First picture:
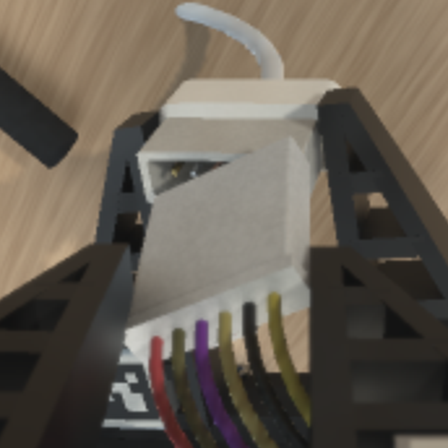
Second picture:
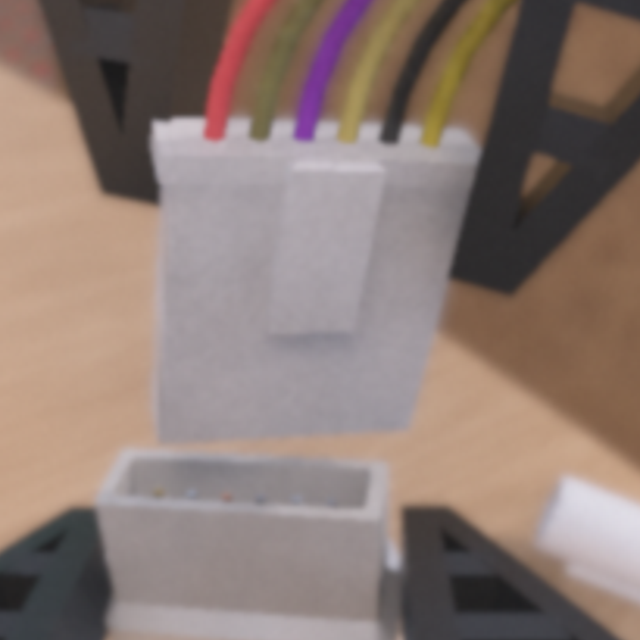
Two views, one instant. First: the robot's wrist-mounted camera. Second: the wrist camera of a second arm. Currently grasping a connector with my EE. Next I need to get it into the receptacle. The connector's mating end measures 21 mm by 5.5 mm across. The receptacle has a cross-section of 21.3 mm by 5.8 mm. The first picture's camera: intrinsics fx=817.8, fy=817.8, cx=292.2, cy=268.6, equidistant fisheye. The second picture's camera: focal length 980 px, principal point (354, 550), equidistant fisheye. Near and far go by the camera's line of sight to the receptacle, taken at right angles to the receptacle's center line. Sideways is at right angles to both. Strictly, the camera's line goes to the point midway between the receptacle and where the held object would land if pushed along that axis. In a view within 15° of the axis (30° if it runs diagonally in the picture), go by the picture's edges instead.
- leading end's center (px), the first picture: (230, 180)
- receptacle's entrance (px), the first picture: (220, 179)
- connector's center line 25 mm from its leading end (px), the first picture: (213, 319)
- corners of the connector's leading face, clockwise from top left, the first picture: (152, 196), (291, 133), (311, 165), (175, 224)
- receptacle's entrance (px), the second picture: (241, 481)
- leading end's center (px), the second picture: (281, 417)
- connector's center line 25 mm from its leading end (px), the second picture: (324, 138)
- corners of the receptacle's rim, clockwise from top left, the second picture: (131, 456), (373, 468), (365, 510), (110, 495)
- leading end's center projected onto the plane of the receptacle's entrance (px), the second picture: (284, 465)
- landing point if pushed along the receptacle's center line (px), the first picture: (240, 163)

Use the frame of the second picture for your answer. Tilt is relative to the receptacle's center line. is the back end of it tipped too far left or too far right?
right

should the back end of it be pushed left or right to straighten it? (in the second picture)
left

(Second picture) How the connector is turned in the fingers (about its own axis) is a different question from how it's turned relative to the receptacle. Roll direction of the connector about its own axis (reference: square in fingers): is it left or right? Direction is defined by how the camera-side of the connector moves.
right

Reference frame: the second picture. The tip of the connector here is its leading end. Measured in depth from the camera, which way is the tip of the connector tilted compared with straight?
Away from the camera

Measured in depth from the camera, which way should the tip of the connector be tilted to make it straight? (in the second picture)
Toward the camera

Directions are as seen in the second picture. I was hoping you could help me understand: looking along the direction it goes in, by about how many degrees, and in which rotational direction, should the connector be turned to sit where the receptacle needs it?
22° clockwise

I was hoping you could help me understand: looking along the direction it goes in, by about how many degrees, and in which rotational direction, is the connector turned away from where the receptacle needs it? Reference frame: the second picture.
22° counterclockwise

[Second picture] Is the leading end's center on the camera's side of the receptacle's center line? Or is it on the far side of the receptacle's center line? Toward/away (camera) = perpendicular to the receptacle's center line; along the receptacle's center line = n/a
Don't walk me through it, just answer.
far side

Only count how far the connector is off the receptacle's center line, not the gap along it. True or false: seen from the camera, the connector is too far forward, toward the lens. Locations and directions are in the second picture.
False

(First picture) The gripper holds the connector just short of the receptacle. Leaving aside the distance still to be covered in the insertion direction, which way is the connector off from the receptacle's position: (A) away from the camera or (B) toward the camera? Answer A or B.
B

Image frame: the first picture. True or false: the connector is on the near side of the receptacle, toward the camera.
True
